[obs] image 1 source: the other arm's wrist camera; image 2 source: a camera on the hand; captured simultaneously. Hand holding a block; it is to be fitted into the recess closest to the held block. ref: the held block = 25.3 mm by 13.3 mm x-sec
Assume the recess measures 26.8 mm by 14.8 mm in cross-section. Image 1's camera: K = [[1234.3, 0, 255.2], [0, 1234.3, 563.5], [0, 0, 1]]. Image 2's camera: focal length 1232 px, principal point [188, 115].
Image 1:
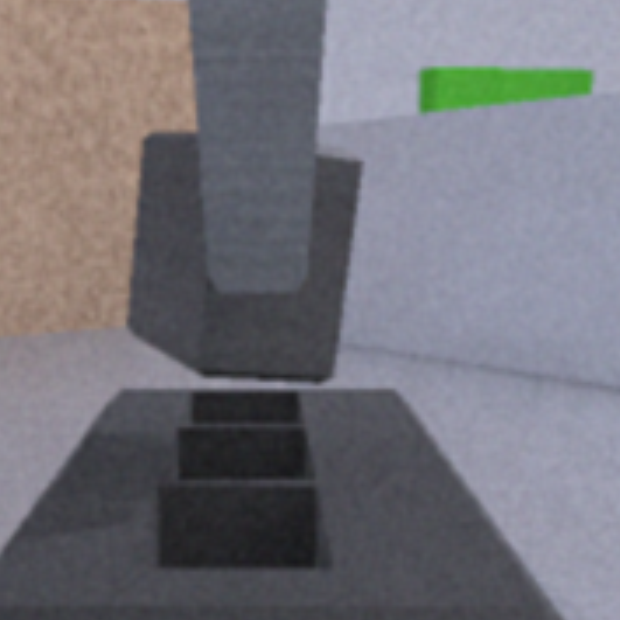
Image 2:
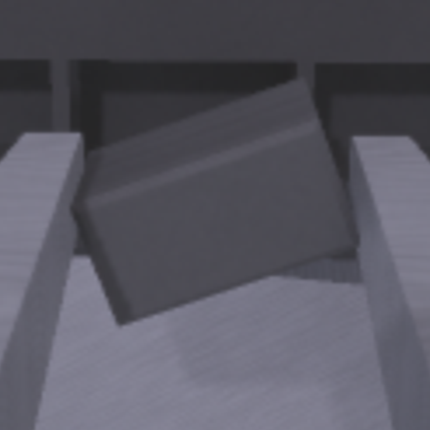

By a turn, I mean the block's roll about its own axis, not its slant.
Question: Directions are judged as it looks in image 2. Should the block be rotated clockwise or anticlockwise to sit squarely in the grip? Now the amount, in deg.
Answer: Clockwise, 20 degrees
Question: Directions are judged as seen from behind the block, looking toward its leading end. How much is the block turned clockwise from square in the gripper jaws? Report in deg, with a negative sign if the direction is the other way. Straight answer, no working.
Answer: -20
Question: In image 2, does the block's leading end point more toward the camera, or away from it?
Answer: Away
